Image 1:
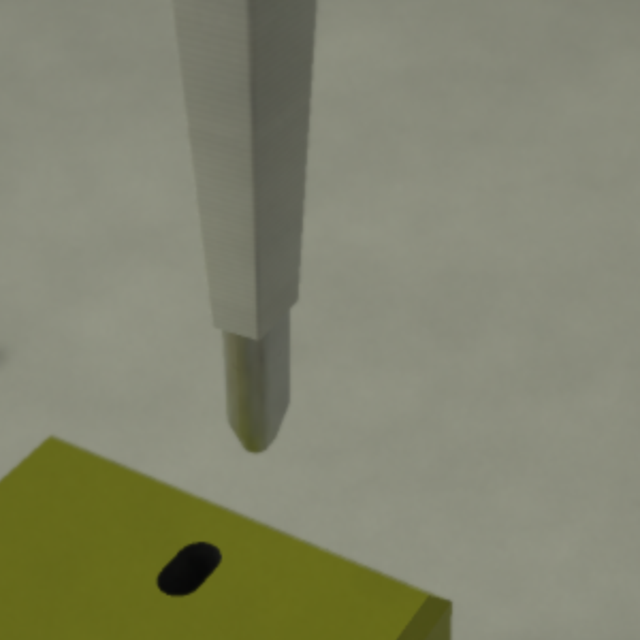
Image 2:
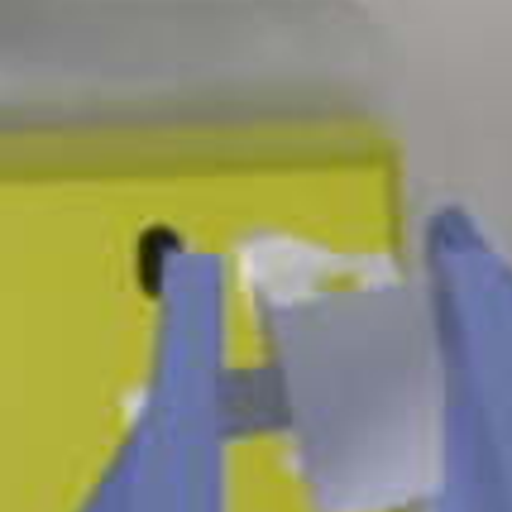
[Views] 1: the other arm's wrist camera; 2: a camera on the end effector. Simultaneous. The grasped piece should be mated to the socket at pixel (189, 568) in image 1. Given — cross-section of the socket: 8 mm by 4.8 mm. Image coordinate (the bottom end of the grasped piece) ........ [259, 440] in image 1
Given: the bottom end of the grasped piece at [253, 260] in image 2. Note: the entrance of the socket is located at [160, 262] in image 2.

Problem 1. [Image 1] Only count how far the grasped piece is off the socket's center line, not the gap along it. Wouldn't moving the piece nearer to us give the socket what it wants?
No
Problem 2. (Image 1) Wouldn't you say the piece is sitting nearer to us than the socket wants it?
Yes
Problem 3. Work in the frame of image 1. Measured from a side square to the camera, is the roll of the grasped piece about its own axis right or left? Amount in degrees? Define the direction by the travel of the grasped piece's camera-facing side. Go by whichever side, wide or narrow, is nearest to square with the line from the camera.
27° left
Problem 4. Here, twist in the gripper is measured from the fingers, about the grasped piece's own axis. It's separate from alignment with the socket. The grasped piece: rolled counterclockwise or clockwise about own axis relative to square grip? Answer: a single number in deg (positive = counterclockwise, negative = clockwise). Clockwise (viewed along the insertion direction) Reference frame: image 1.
10
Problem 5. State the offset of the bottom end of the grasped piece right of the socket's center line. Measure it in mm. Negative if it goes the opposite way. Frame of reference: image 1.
9
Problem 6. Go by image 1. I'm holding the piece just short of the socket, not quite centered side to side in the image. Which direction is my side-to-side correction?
Leftward.
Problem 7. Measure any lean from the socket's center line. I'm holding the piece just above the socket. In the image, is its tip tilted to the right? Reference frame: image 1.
No
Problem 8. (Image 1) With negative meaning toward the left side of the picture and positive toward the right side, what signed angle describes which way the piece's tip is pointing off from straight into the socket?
-6°
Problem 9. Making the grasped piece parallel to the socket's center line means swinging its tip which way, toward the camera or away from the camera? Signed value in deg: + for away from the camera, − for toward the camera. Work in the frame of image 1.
4
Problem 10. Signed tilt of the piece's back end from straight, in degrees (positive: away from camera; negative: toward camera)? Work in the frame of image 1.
+4°
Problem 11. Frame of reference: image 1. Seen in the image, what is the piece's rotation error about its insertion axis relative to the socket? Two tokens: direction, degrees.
anticlockwise 8
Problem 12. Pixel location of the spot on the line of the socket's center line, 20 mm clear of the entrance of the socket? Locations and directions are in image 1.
[149, 412]
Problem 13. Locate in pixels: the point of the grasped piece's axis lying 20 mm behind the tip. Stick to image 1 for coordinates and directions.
[253, 219]
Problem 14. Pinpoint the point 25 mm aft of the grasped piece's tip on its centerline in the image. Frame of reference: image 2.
[288, 301]
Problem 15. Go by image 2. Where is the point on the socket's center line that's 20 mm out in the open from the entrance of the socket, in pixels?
[168, 318]
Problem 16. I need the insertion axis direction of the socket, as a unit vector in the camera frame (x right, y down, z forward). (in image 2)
[-0.08, -0.06, 0.99]
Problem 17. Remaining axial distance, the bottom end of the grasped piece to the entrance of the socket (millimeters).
17 mm
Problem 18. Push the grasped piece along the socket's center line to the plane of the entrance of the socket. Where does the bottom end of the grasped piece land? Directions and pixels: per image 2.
[239, 217]
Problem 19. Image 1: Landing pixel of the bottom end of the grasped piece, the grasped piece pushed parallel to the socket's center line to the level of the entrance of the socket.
[280, 569]
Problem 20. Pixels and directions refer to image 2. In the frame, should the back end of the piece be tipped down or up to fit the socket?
down
